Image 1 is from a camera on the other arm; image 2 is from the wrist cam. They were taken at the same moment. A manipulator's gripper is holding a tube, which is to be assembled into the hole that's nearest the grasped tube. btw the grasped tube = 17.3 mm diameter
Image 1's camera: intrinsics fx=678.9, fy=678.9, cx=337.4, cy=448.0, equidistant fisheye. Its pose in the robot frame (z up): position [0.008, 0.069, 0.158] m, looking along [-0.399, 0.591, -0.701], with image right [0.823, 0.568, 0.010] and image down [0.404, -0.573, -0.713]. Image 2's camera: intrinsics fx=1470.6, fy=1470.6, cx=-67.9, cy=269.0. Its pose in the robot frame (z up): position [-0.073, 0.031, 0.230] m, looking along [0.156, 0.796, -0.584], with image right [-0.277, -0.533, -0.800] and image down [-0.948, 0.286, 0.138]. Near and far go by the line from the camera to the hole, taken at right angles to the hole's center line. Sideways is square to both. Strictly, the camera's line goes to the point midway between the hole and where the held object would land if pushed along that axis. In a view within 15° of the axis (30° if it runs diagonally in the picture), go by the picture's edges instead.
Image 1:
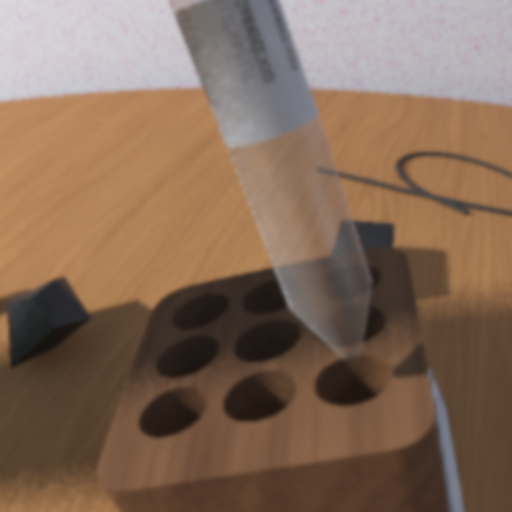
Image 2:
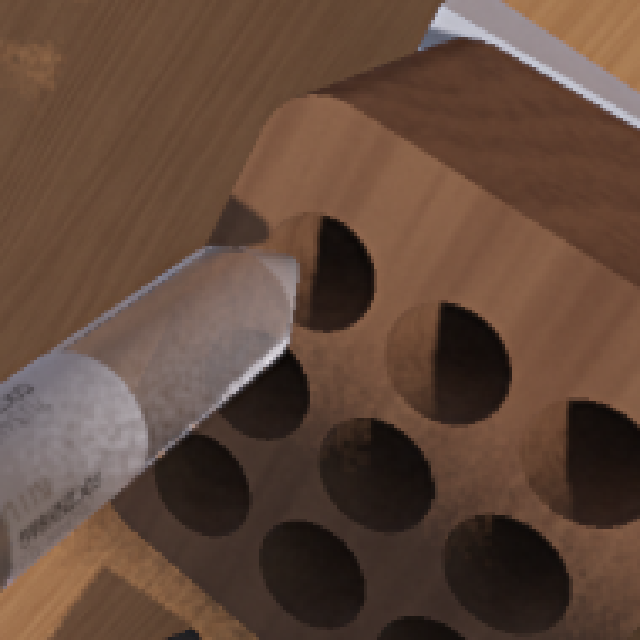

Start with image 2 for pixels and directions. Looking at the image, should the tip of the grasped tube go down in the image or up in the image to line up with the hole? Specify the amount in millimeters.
Down, 2.9 mm
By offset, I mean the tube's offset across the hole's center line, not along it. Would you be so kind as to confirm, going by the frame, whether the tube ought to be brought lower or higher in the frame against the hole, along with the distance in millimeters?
Lower, 2.9 mm
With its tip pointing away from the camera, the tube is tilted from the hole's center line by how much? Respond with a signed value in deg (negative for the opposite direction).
0
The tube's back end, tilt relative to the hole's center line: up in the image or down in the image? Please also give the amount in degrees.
Down, 5 degrees
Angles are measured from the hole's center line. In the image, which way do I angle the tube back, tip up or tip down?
Tip down
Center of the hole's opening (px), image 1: (352, 379)
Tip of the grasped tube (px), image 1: (351, 353)
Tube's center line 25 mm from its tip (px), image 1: (315, 251)
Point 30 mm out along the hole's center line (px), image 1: (323, 265)
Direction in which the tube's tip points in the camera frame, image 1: [0.29, 0.71, 0.64]
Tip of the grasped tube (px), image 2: (284, 267)
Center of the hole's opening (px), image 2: (317, 273)
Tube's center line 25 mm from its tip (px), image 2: (195, 334)
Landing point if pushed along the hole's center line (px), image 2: (317, 249)
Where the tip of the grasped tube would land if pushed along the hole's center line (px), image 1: (359, 387)
